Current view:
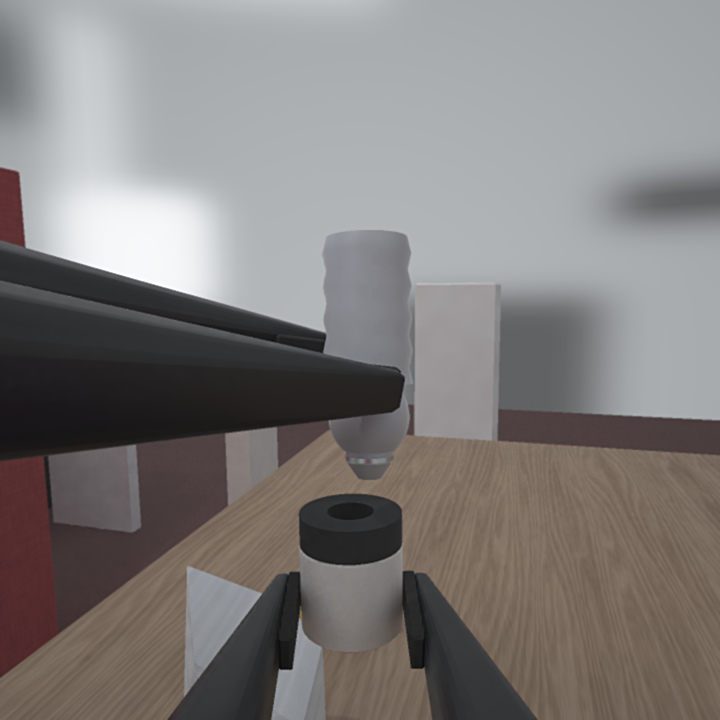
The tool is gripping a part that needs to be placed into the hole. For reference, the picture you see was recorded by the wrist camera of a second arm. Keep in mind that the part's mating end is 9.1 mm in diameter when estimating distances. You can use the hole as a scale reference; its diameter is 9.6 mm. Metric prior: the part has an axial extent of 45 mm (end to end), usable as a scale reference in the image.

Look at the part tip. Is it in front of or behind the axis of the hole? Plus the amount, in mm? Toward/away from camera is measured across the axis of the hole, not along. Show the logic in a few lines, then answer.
Tip at (369, 477), hole at (350, 510)
Gap along the axis ≈ 9.0 mm
Pushed straight in, it lands at (370, 523)
Its miss has a component of 12.7 px toward the viewer
Scale that way ≈ 1.93 px/mm
Offset = 12.7 / 1.93 = 6.6 mm
So: In front, 6.6 mm
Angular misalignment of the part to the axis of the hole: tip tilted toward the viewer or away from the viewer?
Toward
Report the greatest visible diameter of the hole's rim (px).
47 px
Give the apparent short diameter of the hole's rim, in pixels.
17 px
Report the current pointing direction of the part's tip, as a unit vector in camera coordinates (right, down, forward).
[0.01, 1.00, 0.02]
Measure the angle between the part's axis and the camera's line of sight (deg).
77°
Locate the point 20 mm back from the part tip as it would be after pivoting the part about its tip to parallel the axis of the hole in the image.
(368, 372)
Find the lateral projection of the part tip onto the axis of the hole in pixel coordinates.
(349, 467)
